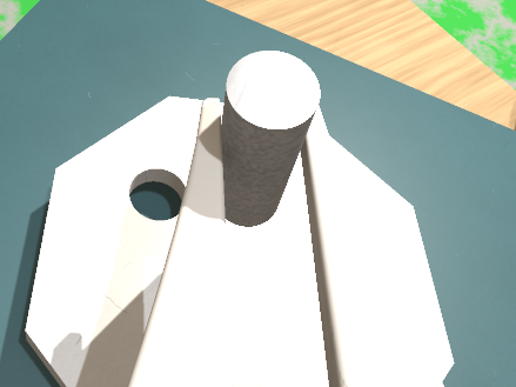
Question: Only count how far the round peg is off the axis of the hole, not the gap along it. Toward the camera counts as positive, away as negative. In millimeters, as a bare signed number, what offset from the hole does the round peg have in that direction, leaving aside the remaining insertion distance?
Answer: 8.3
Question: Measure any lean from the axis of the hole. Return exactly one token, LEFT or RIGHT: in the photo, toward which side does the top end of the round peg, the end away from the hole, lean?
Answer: LEFT
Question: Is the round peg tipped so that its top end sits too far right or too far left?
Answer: left
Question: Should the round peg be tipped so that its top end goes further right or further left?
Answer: right
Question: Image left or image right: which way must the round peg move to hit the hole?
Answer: Image left
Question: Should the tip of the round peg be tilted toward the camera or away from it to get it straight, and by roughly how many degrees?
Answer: Toward the camera, 10°
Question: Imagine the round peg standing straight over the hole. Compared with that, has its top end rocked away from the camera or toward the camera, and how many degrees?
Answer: Toward the camera, 10 degrees.
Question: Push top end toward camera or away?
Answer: away
